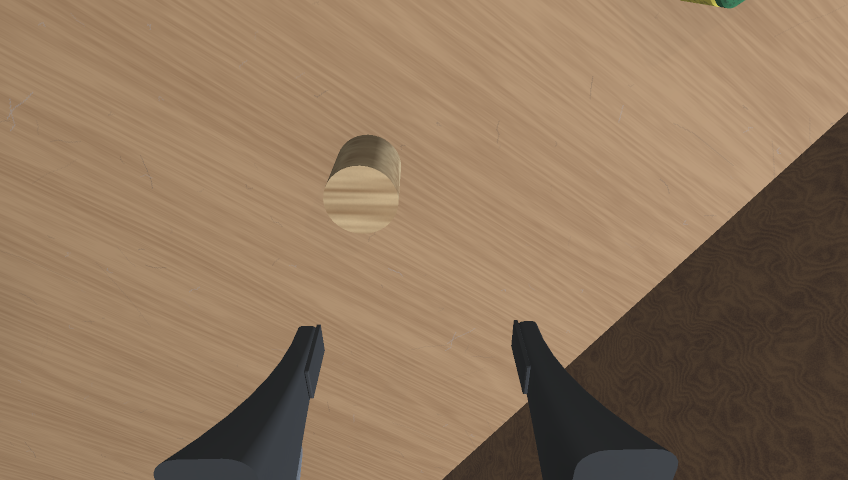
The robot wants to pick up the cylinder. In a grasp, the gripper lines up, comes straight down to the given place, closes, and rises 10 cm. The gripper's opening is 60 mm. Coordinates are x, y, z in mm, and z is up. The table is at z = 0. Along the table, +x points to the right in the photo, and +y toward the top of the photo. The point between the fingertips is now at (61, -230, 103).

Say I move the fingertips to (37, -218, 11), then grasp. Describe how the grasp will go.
It's held firmly, and lifts cleanly.

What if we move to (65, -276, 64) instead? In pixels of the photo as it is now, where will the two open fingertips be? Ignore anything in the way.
(359, 357) and (497, 354)

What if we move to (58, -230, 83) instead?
(324, 299) and (495, 296)

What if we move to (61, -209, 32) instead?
(345, 186) and (488, 183)

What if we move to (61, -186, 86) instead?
(317, 189) and (515, 185)

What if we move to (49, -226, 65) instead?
(307, 263) and (465, 259)

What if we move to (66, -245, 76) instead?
(352, 322) and (510, 318)

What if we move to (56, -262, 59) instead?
(336, 327) and (476, 324)

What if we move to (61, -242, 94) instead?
(330, 347) and (504, 343)
